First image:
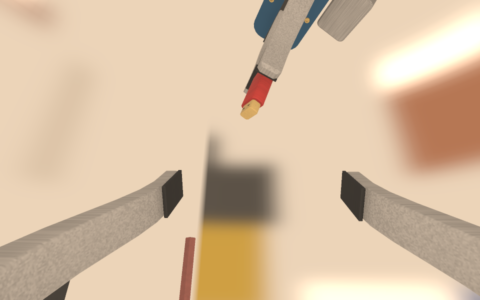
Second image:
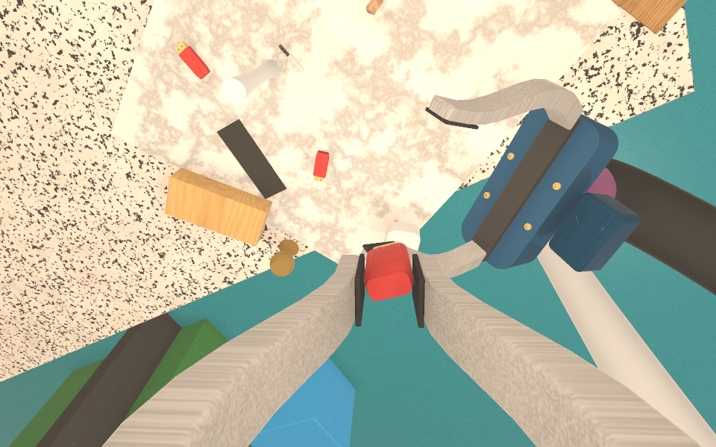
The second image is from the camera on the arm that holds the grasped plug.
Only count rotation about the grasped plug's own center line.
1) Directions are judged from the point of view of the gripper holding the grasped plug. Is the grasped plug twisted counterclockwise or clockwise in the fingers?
counterclockwise

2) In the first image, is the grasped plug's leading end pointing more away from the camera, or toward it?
toward

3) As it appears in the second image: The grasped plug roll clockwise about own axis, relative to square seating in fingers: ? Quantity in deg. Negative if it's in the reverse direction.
-15

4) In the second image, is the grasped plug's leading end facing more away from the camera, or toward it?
away
